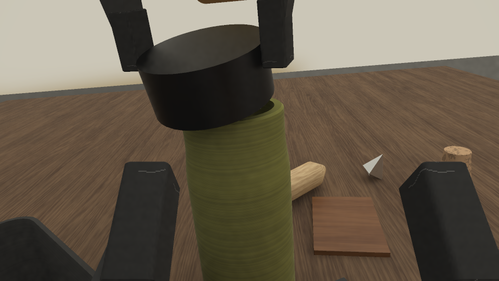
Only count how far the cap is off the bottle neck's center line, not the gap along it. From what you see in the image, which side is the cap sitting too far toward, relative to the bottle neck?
The left
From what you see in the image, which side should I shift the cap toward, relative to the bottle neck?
The right
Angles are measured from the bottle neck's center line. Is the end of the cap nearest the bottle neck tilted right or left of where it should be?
right
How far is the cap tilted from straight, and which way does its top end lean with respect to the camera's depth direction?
12.5 degrees, top end toward the camera
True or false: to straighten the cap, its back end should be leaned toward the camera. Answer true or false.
false
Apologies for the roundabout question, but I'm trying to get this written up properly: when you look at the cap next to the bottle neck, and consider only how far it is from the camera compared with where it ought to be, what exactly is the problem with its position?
It's too close to the camera
